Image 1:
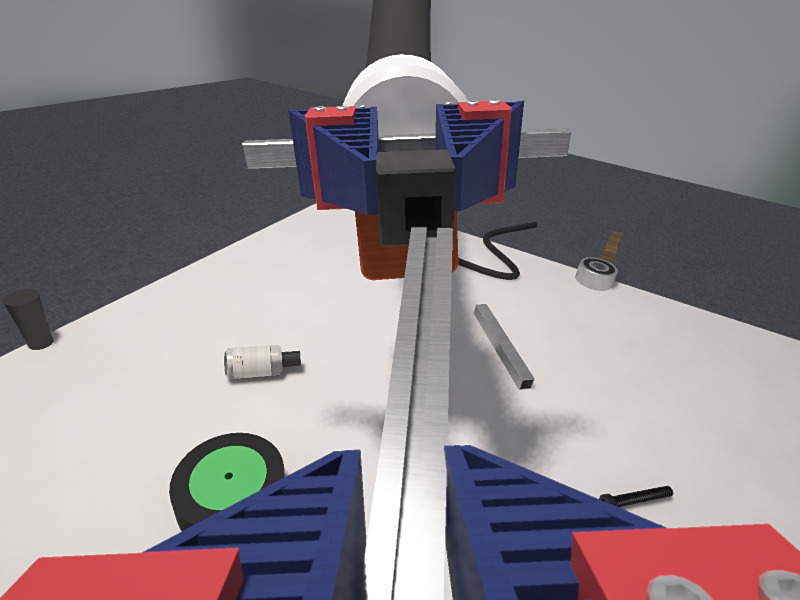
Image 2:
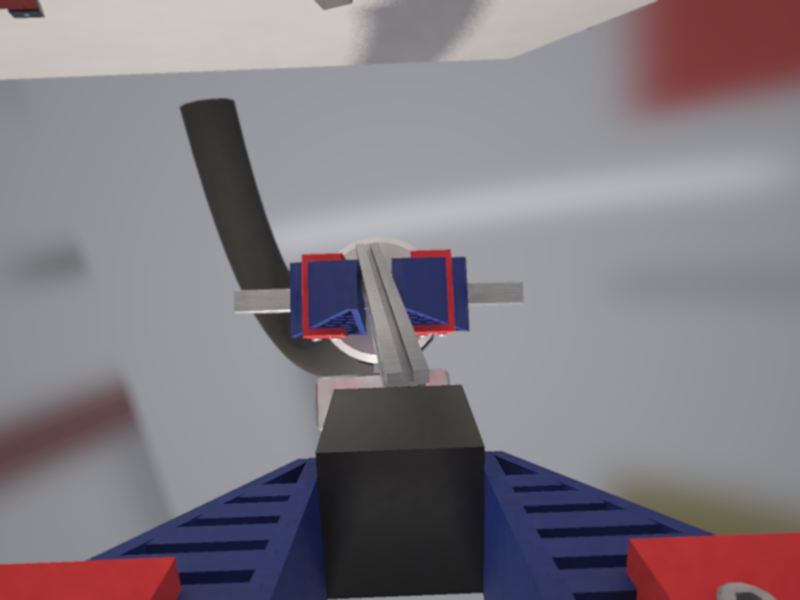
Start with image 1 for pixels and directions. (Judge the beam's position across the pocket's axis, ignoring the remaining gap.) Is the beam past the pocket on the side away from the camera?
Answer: No
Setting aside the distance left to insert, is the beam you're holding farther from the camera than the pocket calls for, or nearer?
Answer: Nearer
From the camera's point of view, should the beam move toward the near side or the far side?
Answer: Toward the far side.
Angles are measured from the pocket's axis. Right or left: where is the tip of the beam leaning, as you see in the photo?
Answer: right
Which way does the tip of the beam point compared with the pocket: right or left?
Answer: Right
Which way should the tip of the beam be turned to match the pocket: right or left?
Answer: Left
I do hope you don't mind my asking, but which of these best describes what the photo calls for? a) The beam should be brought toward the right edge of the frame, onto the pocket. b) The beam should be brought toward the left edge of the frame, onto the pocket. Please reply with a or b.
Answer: b
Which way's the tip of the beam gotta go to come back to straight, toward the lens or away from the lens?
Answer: Away
